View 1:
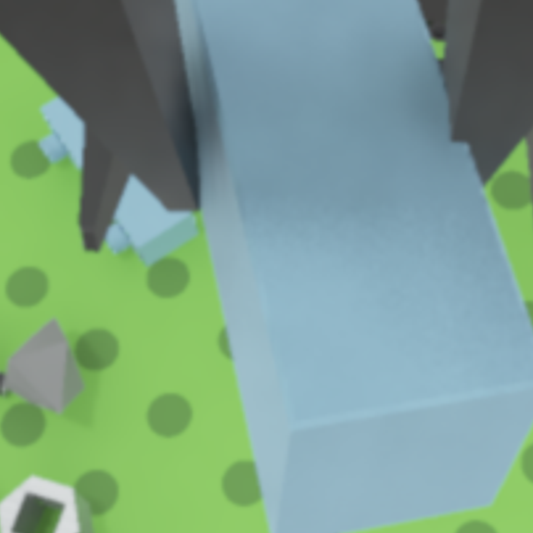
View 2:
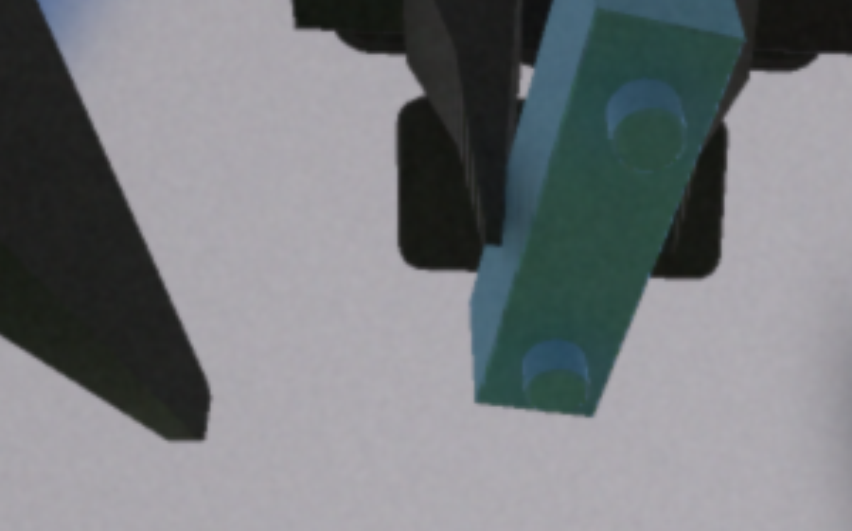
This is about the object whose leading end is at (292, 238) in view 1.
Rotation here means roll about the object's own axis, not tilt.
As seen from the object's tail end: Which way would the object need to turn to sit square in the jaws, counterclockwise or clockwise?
Clockwise
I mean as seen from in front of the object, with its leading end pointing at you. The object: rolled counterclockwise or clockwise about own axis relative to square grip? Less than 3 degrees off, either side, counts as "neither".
Clockwise
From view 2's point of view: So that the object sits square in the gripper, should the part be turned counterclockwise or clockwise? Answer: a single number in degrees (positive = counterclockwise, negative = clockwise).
13
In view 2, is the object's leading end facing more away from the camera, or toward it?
Toward
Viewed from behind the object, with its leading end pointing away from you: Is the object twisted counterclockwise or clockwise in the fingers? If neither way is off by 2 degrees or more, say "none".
Counterclockwise
